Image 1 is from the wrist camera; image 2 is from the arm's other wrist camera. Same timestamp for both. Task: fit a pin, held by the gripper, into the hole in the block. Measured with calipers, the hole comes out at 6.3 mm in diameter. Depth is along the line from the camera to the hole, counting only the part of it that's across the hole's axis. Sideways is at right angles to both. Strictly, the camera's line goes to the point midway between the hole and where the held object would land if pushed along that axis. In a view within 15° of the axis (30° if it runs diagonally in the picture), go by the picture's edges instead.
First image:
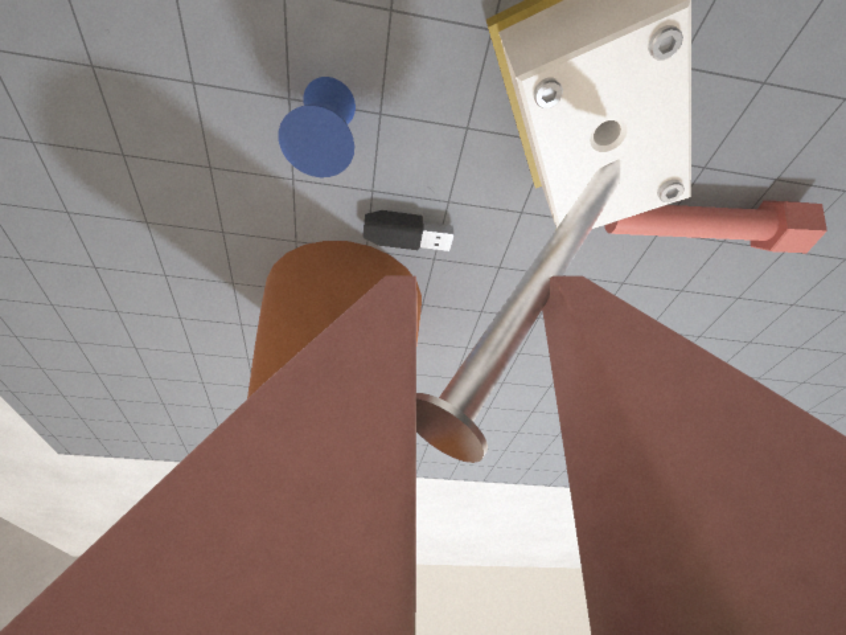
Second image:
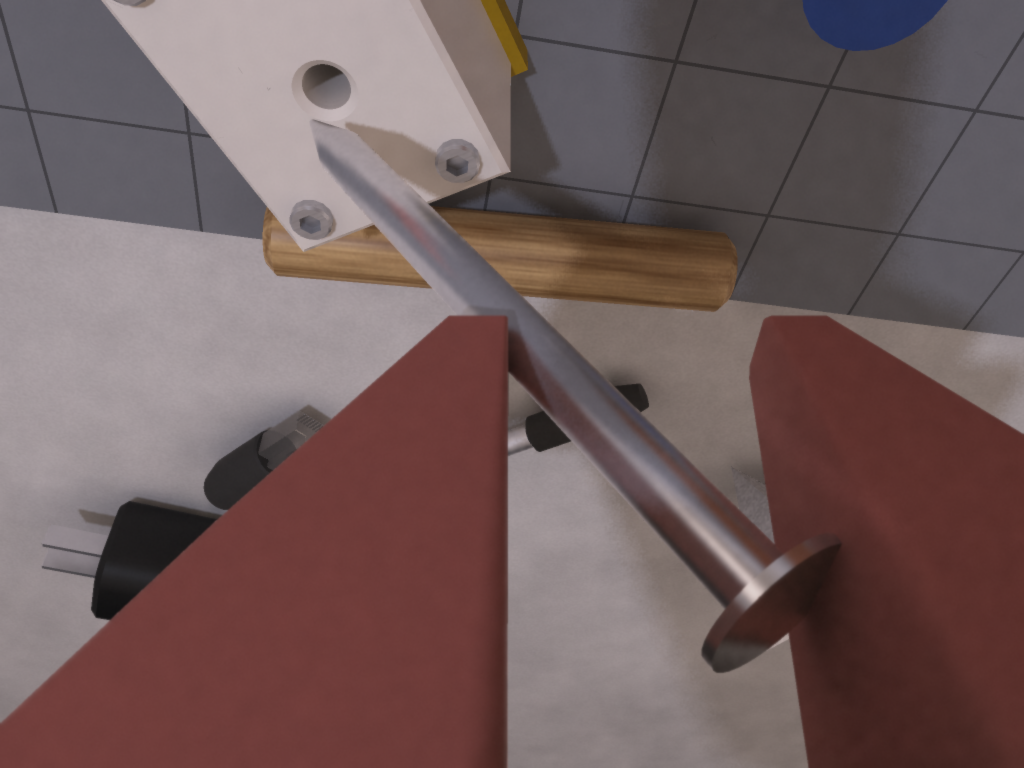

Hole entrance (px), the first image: (608, 135)
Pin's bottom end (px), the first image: (618, 160)
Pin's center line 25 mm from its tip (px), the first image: (580, 219)
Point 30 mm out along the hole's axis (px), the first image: (653, 208)
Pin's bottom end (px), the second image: (312, 122)
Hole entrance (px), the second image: (325, 91)
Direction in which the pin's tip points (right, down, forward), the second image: [-0.54, -0.60, 0.59]
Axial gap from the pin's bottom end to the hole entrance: 9.7 mm
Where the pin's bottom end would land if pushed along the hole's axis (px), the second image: (324, 82)
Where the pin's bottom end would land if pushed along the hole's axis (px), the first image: (606, 140)

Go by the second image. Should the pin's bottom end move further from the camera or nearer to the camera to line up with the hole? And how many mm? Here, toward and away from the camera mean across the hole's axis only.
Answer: 1.2 mm further

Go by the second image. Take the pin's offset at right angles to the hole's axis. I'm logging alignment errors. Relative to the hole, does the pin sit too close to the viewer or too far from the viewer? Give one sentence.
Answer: It sits too close to the viewer.

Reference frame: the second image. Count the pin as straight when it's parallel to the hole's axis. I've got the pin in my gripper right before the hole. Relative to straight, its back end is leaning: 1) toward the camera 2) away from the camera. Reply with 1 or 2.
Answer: 1

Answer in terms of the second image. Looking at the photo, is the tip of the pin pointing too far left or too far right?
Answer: It's pointing too far left.

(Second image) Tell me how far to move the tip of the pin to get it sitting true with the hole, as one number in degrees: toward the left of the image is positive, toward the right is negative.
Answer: -29°
